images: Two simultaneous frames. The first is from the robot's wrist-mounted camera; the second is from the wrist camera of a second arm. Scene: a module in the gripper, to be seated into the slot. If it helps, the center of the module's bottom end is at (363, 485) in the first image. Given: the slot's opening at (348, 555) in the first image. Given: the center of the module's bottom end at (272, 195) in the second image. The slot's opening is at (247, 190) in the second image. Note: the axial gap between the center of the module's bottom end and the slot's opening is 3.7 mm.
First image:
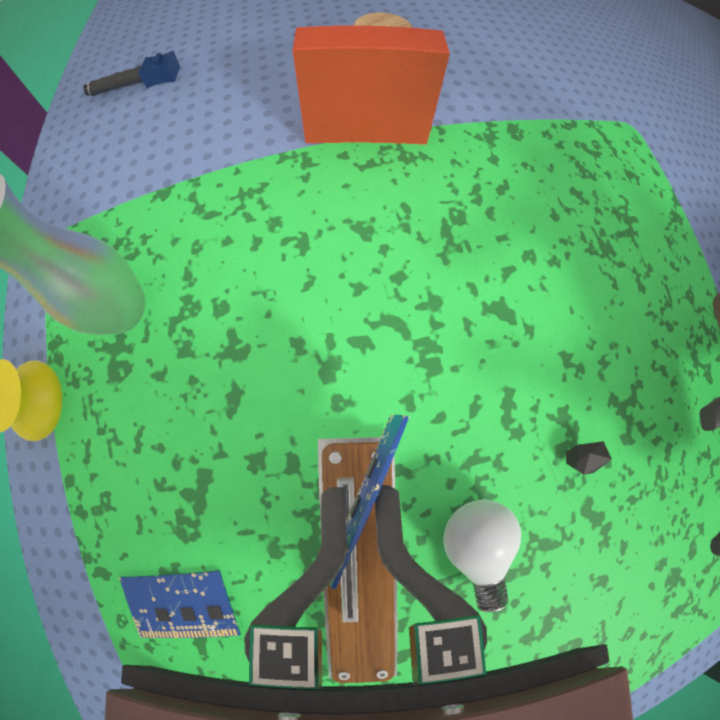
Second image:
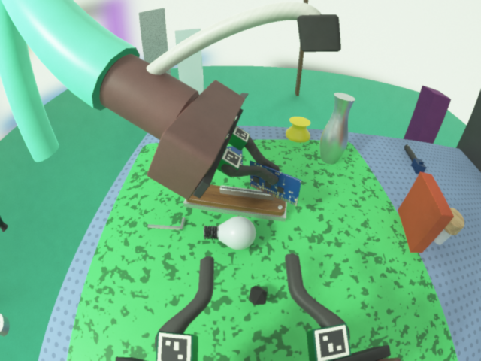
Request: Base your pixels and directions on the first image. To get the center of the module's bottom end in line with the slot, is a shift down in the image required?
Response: Yes

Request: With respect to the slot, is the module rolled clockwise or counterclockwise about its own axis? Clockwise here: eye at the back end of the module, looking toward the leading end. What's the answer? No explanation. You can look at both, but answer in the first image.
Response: Clockwise

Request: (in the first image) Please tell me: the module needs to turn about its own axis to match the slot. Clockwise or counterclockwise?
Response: Counterclockwise

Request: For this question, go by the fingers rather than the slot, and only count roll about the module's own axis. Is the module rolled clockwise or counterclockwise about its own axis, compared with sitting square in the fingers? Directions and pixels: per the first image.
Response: Clockwise

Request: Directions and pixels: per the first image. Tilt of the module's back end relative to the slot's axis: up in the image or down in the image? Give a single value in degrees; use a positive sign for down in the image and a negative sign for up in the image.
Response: 2

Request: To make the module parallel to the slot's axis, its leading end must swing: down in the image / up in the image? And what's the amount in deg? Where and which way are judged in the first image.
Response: Down, 2°

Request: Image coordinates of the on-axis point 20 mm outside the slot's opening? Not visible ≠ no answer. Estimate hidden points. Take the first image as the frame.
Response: (347, 573)

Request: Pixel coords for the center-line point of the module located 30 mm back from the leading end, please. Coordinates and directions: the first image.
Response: (368, 504)

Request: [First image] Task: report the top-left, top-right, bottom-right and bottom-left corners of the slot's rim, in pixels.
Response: (342, 485), (348, 485), (353, 617), (347, 617)

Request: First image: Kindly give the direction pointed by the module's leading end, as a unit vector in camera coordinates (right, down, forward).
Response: [-0.02, 0.15, 0.99]

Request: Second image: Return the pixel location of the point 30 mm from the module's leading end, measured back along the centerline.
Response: (274, 173)

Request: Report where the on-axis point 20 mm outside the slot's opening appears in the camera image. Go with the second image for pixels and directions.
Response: (247, 176)

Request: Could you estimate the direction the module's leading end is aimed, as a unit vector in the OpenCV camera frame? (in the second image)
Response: [0.03, 0.74, 0.67]

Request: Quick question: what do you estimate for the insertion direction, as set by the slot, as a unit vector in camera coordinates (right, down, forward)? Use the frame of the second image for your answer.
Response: [-0.01, 0.75, 0.66]

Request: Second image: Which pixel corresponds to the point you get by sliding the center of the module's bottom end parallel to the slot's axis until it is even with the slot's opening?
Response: (272, 197)

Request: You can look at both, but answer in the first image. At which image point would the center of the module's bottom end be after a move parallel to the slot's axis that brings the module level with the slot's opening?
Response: (362, 483)

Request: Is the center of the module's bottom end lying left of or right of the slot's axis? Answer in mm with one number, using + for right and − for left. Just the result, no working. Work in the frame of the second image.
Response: 27.4
